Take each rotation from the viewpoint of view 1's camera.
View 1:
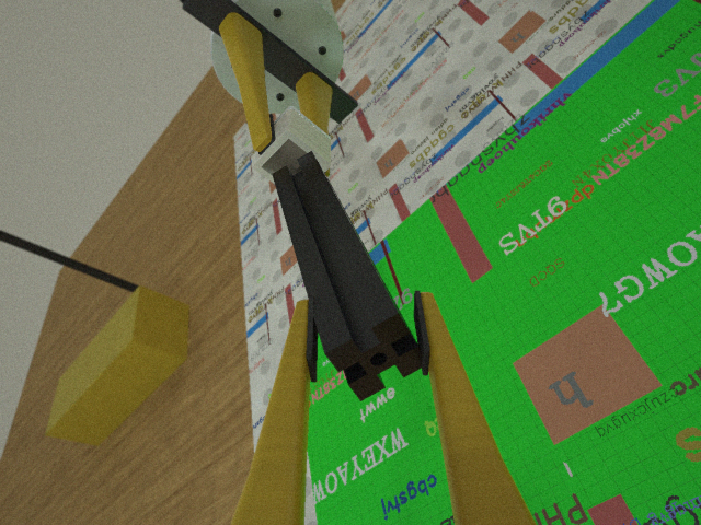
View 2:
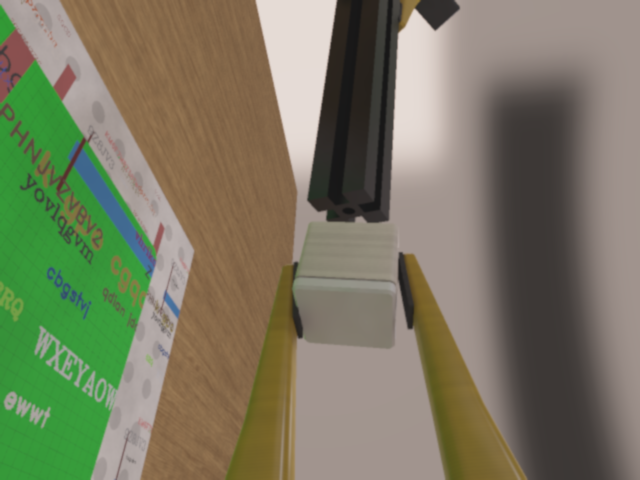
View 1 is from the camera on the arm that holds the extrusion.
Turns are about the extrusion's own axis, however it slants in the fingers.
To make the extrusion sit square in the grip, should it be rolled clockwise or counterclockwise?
clockwise
